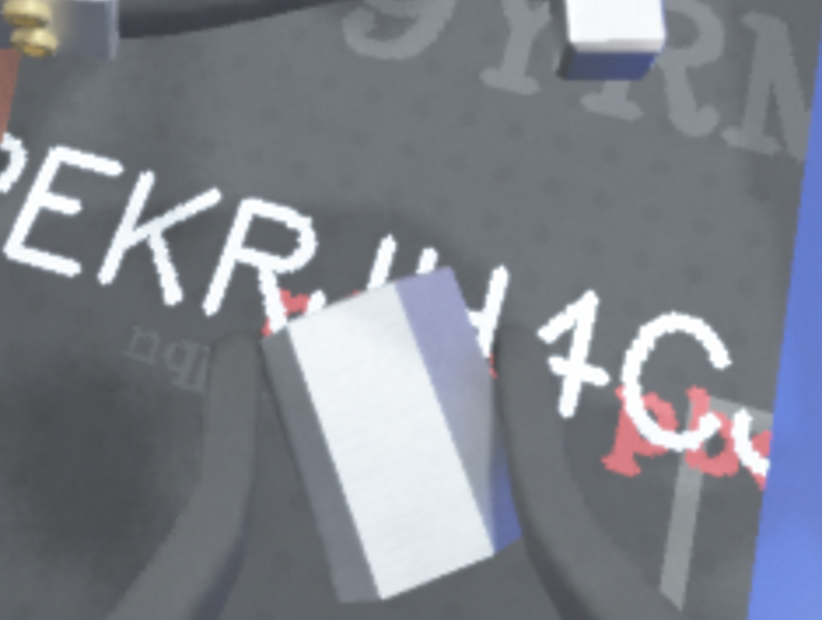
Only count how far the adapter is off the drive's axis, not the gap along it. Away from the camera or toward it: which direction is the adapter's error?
Away from the camera.

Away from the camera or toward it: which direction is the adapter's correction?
Toward the camera.

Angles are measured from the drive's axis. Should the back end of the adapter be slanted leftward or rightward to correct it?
It should be slanted leftward.

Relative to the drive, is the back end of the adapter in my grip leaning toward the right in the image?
Yes

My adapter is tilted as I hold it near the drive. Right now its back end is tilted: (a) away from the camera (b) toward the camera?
a

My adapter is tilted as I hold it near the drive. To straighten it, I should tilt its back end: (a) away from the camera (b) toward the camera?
b

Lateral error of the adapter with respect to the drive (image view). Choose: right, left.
Left

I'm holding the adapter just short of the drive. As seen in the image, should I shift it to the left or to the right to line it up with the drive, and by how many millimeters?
To the right, 26.7 mm
